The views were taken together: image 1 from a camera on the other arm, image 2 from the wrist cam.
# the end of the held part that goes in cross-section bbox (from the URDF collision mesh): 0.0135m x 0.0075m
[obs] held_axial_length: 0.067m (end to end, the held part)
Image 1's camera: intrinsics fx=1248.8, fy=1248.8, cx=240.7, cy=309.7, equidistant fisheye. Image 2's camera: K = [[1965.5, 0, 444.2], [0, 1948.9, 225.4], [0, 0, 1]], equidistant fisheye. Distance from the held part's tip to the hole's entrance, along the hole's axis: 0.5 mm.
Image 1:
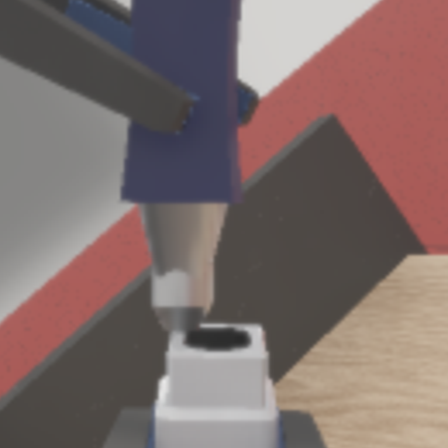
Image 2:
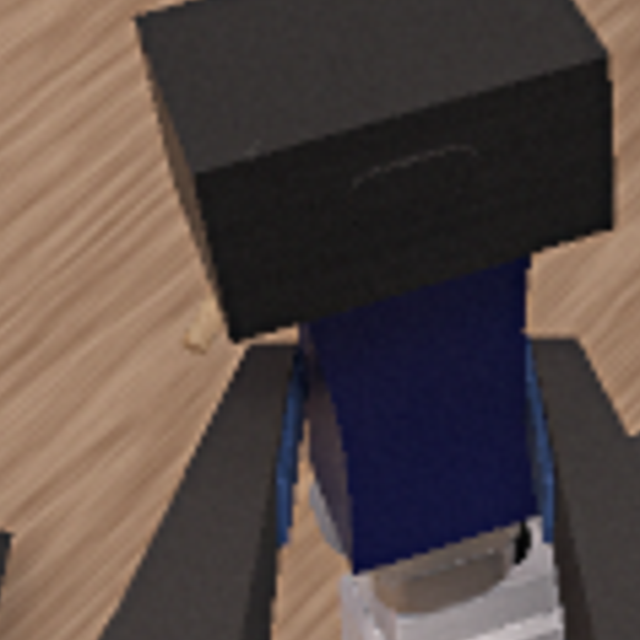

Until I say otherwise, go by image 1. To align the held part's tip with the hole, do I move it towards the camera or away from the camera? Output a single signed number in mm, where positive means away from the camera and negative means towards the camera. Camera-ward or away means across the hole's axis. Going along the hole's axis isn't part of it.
-4

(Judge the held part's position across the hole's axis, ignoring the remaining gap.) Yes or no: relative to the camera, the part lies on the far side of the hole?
Yes

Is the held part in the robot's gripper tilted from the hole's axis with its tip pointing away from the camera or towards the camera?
Towards

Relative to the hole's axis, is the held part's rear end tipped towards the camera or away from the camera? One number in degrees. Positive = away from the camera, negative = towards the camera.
5

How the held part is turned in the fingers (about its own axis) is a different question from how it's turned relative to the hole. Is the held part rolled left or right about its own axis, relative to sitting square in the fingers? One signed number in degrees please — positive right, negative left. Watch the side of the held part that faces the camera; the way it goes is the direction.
18

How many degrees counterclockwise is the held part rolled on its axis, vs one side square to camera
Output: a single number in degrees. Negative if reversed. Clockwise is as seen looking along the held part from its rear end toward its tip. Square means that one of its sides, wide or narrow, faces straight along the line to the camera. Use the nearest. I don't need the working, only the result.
-7

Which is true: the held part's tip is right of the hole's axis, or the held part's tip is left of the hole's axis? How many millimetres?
5 mm left

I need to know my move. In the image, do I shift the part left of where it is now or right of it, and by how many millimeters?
Right of it, 5 mm
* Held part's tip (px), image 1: (182, 328)
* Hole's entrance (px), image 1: (217, 338)
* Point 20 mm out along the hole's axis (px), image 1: (219, 182)
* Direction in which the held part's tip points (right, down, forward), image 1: [-0.02, 0.99, 0.10]
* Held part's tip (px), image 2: (444, 591)
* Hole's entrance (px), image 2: (459, 548)
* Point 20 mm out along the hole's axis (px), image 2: (460, 409)
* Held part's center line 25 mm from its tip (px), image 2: (420, 423)
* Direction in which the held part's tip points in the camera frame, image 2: [0.08, 0.71, 0.70]
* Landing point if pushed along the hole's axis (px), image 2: (444, 594)
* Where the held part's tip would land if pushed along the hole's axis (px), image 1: (182, 332)
